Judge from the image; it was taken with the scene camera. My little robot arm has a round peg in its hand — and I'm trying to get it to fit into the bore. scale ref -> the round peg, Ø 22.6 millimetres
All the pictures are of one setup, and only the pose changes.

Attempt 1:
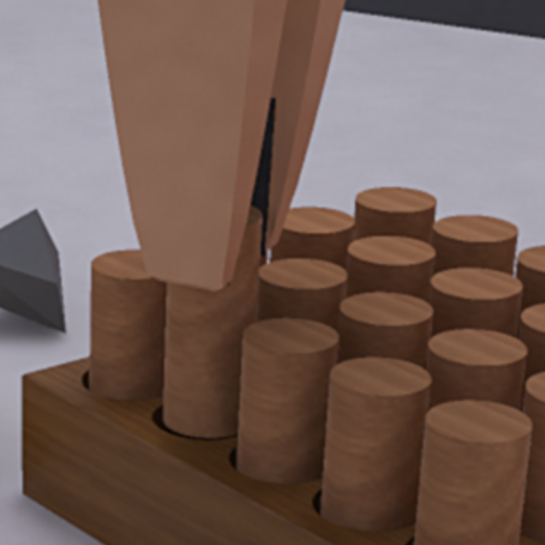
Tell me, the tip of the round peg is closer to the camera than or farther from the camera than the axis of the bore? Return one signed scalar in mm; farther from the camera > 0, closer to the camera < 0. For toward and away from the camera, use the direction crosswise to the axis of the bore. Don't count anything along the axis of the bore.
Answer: -1.1

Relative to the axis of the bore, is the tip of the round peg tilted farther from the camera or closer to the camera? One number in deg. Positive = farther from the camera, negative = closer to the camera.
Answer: 0

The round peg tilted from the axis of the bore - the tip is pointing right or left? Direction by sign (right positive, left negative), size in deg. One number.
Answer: 0

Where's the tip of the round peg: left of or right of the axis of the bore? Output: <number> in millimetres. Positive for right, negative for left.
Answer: +0.8

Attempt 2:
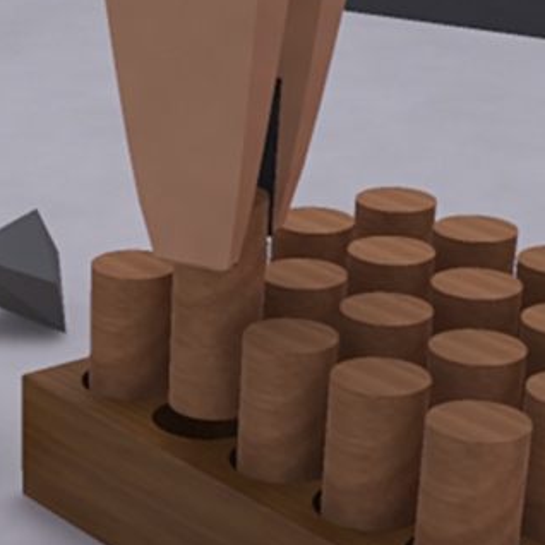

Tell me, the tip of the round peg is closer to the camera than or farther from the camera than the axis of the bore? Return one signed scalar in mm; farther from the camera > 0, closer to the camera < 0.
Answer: -0.3

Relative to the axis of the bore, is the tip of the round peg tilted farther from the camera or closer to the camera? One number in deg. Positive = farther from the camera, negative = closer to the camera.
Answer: 0

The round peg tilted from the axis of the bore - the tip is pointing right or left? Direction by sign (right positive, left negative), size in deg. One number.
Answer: 0

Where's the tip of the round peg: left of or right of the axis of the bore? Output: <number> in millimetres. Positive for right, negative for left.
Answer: +2.1

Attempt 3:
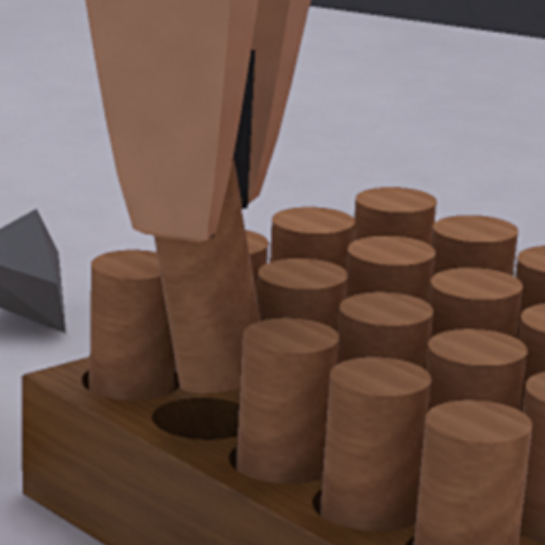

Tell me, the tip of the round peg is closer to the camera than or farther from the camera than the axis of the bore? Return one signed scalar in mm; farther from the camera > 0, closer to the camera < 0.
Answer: +1.4

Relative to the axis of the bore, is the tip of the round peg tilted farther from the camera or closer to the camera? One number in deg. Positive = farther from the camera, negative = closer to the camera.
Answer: -6

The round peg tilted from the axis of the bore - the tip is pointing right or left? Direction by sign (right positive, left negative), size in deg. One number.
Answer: +12

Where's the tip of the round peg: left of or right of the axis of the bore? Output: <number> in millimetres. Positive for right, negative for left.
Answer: +4.6

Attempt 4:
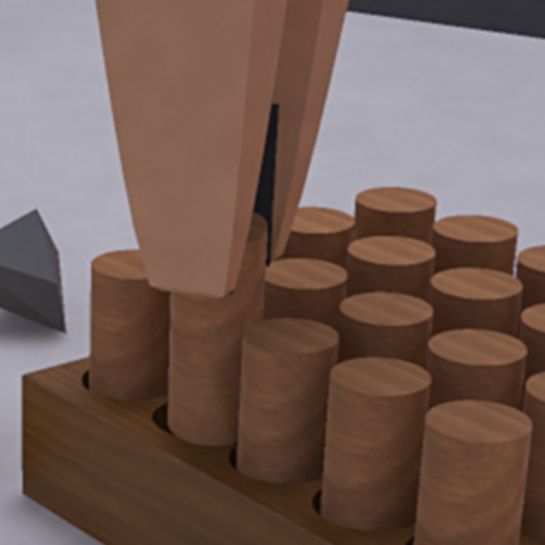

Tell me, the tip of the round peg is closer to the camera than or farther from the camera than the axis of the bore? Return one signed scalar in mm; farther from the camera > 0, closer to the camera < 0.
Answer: -5.9

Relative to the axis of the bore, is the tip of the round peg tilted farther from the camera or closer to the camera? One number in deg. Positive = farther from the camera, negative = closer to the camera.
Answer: +7

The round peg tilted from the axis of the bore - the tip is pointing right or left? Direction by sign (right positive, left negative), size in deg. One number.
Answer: 0

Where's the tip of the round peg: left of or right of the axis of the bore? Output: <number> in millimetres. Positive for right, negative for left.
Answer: +2.2

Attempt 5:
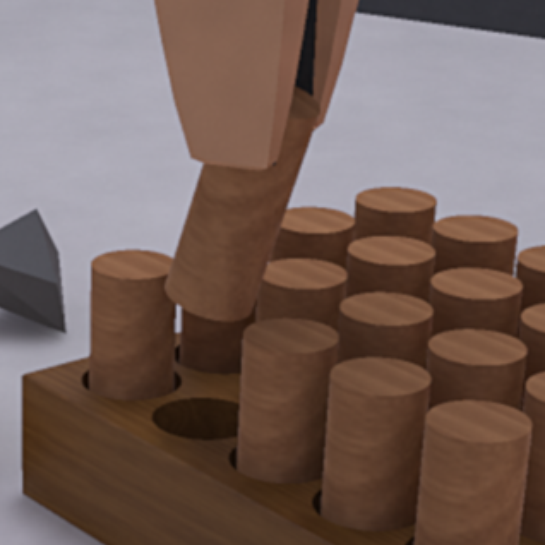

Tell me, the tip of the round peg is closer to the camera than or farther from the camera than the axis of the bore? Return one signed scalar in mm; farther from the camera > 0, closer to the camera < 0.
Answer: +0.1

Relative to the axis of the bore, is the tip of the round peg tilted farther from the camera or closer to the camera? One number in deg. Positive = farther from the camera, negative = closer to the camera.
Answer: +7

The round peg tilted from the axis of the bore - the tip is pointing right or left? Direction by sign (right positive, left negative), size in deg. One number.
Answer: -14

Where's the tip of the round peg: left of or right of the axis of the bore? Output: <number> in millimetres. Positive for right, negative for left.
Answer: -0.2

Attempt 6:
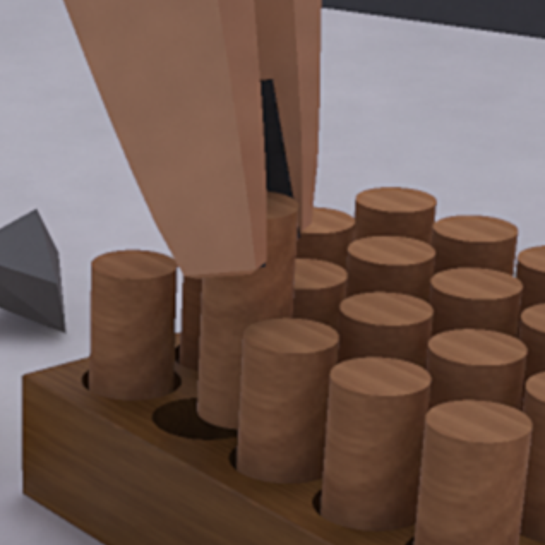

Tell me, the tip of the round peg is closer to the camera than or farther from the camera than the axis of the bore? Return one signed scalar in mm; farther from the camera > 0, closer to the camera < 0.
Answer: -1.2

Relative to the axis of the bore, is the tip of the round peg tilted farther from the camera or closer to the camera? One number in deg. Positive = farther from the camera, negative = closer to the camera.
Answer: 0

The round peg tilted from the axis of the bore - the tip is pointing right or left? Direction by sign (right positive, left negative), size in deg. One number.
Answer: 0

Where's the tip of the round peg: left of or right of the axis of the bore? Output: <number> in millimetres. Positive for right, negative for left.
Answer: +9.4

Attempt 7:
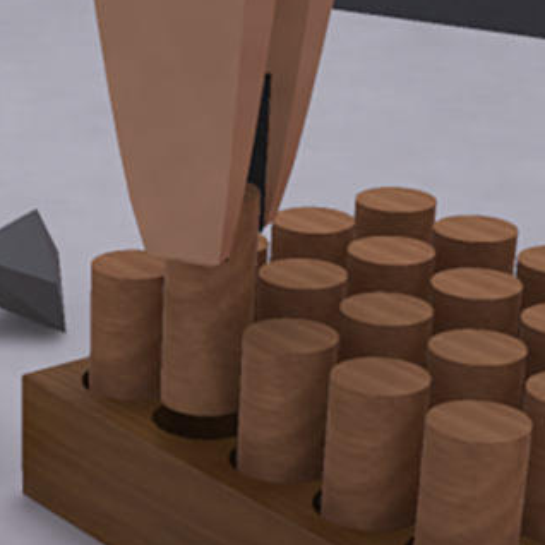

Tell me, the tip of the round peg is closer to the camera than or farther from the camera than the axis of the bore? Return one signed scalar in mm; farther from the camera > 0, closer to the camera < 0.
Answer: 0.0

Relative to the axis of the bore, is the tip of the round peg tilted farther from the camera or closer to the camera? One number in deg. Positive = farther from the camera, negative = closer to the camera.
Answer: 0

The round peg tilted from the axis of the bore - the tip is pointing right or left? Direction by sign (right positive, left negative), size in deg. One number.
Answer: 0

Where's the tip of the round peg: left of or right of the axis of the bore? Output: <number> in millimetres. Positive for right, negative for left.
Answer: 0.0
